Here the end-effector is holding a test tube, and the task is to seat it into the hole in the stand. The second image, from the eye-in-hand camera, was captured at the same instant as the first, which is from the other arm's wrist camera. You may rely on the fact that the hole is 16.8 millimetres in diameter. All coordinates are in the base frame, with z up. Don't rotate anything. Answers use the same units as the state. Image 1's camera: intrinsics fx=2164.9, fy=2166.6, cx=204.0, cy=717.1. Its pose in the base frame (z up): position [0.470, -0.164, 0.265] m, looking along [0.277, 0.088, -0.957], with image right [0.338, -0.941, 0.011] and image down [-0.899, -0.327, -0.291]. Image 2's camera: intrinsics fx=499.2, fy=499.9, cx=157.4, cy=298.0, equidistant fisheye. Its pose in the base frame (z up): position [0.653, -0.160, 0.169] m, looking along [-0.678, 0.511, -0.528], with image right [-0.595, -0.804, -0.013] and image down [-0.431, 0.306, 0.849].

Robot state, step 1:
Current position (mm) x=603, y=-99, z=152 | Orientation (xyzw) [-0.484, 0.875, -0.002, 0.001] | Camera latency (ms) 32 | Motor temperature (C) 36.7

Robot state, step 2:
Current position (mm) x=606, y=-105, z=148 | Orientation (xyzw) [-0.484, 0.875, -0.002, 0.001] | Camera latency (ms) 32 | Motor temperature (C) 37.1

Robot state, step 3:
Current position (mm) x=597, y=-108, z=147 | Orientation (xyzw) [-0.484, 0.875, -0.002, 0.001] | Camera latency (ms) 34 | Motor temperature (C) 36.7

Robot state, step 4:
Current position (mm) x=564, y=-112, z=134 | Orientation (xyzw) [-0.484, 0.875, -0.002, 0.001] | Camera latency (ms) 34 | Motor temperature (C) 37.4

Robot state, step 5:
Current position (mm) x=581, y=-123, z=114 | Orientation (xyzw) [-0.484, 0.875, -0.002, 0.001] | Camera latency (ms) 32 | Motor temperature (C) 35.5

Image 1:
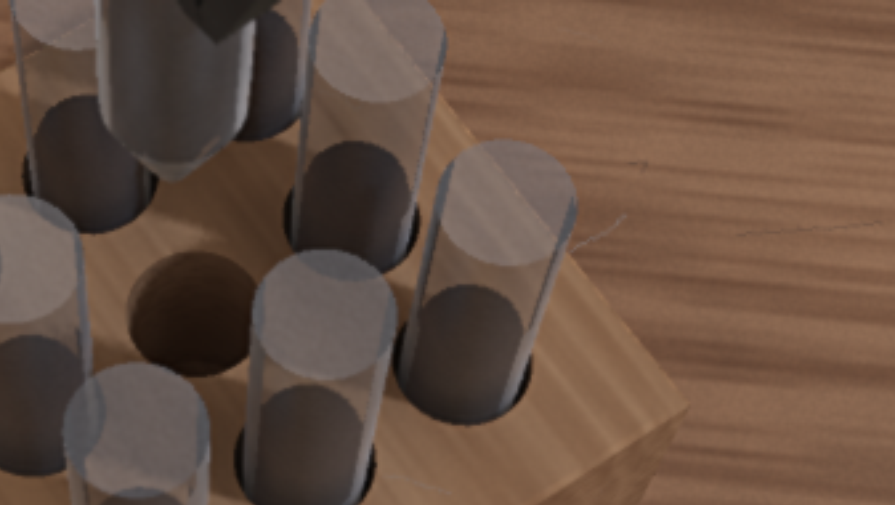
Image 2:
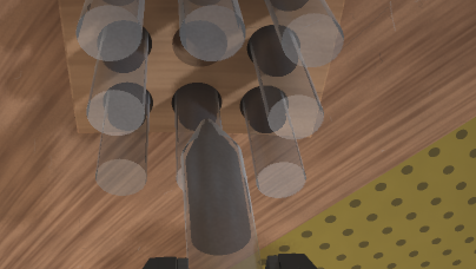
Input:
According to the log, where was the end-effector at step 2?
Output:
x=606, y=-105, z=148
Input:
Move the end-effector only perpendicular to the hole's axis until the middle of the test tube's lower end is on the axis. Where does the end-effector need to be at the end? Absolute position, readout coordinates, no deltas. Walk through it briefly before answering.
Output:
Now at x=581, y=-123, z=114
Move by x=3, y=-2, z=0
x: 581 + 3 = 584
y: -123 - 2 = -125
z: 114 + 0 = 114
Answer: x=584, y=-125, z=114
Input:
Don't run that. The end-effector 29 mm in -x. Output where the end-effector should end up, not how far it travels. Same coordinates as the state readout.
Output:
x=552, y=-123, z=114
